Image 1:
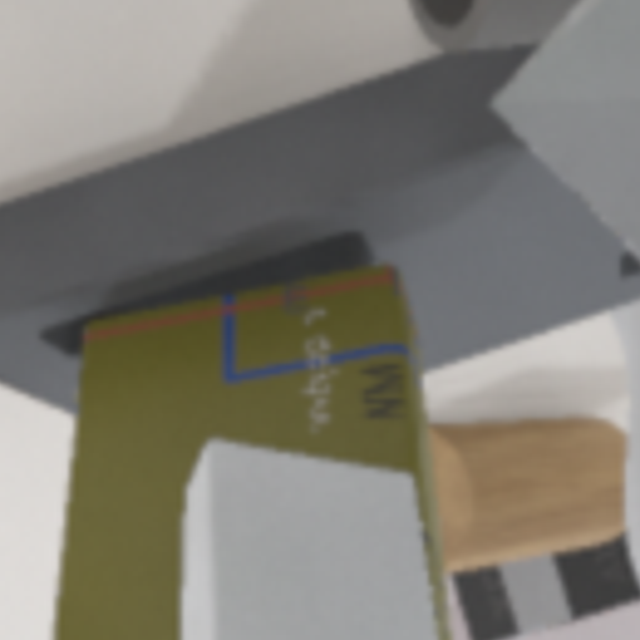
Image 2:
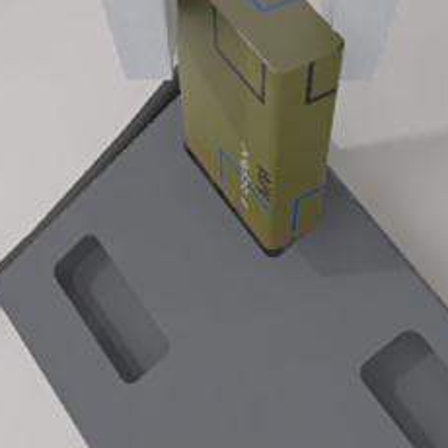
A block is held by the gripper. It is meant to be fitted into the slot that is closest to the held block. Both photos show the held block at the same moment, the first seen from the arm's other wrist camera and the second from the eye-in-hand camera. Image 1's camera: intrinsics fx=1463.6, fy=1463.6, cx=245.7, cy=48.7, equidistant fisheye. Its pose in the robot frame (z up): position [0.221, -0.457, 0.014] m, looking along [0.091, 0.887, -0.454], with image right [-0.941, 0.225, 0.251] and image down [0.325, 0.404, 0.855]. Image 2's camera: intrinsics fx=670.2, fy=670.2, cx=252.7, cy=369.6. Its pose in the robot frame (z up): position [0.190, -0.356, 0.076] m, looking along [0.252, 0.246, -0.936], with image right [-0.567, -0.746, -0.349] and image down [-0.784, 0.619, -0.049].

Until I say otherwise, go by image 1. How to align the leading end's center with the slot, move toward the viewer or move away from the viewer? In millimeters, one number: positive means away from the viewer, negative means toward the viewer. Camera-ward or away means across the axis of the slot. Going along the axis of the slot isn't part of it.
1
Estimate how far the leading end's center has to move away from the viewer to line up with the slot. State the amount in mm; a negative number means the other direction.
1
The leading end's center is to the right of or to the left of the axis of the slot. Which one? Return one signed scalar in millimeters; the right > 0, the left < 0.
2
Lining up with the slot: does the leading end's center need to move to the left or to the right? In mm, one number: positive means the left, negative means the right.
2
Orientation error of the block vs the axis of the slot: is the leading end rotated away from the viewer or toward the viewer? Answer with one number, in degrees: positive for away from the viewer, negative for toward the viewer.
29
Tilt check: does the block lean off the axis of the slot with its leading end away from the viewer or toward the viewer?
away
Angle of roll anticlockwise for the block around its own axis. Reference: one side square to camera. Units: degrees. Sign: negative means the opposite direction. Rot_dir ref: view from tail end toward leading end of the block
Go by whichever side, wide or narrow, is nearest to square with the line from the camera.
15
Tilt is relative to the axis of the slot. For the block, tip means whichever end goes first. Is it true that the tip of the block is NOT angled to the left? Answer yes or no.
yes
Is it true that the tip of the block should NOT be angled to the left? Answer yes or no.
no
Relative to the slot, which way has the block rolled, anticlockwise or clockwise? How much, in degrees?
clockwise, 1 degree
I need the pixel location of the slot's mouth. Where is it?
[209, 298]
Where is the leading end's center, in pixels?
[251, 333]
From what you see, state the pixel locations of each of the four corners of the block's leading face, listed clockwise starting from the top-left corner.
[79, 323], [397, 260], [420, 341], [117, 398]
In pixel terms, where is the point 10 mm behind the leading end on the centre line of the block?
[251, 431]
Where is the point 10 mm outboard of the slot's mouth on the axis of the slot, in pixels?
[240, 417]
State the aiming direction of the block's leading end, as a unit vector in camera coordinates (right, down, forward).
[0.00, -0.57, 0.82]
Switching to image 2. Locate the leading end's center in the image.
[249, 181]
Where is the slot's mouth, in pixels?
[248, 178]
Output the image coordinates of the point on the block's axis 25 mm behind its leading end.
[250, 36]
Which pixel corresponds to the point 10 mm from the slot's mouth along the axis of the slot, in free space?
[224, 156]
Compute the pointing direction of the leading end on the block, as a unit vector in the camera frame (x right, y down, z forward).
[-0.01, 0.44, 0.90]
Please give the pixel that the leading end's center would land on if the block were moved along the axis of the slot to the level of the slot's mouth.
[258, 189]
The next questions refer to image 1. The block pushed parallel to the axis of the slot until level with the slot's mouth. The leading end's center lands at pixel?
[238, 288]
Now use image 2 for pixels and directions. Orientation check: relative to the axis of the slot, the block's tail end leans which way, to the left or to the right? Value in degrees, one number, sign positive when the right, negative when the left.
19
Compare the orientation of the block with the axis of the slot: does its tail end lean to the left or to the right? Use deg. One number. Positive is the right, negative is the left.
19
